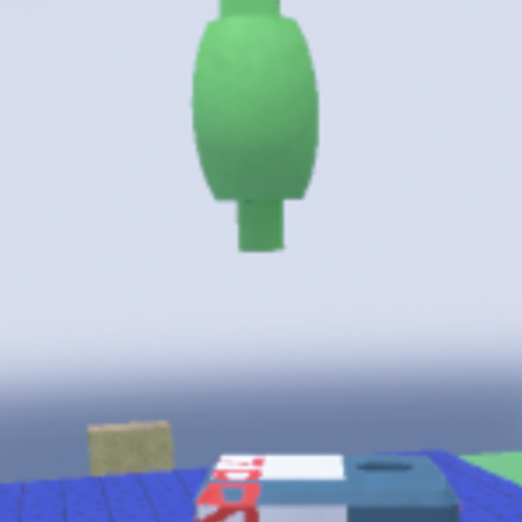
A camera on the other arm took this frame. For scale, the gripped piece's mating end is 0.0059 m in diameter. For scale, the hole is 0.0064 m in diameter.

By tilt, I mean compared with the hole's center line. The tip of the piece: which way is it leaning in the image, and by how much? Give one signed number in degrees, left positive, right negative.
-1.9°

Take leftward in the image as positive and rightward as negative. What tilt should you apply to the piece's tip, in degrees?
1.9°

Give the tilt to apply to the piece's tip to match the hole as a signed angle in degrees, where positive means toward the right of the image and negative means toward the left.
-1.9°

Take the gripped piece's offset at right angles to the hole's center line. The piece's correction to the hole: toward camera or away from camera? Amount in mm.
Toward camera, 17.6 mm.

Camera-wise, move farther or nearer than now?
Nearer

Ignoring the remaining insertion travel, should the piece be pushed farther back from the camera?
No.

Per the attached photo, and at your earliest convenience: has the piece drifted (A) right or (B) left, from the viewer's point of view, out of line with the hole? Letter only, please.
B

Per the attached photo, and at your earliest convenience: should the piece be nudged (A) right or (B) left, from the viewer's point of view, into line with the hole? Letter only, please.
A
